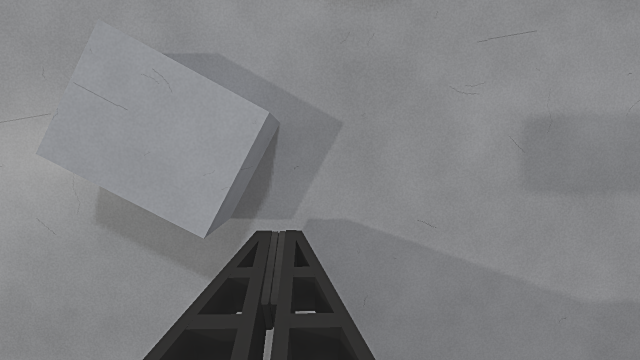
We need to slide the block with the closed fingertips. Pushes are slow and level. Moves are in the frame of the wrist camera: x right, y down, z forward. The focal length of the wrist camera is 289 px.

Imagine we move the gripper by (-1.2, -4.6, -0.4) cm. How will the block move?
It slides, and turns counterclockwise by about 15° (seen from above).
